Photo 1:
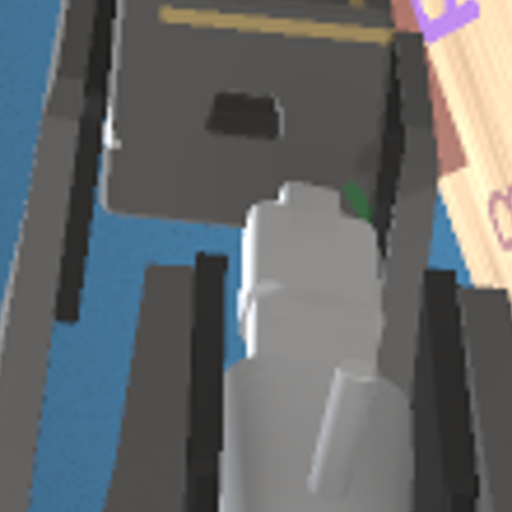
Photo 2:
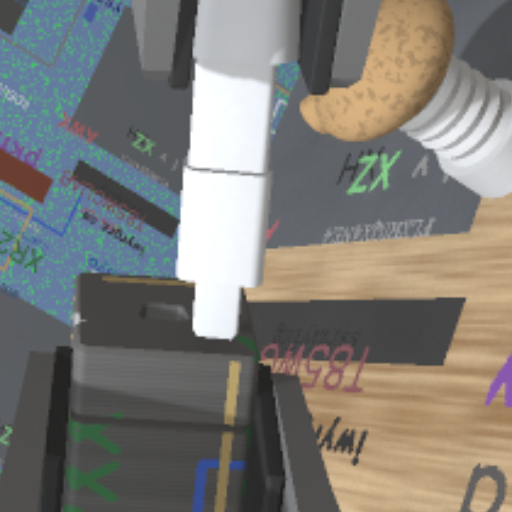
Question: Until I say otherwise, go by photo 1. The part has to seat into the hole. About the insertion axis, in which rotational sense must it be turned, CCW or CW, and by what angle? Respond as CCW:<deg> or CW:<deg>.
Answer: CCW:6.7
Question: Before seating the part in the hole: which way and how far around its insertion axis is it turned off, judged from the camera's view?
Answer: clockwise 6.7°
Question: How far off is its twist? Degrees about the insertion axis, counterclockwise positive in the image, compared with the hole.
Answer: -6.7
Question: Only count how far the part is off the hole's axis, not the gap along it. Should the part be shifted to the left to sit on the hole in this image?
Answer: Yes
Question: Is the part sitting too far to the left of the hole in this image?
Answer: No
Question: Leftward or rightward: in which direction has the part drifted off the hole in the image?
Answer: Rightward
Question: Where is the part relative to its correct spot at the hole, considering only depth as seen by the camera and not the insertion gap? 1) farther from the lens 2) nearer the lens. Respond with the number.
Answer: 1
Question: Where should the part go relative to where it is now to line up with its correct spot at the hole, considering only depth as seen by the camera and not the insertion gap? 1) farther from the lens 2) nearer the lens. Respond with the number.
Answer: 2
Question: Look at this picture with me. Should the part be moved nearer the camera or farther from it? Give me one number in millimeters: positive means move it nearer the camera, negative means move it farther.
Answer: +4.9 mm
